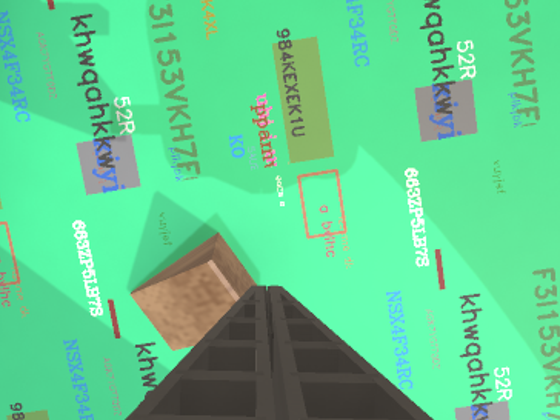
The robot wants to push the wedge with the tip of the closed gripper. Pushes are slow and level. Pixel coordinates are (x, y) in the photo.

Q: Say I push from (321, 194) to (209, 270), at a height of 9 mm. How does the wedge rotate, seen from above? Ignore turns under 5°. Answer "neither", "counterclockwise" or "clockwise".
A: counterclockwise
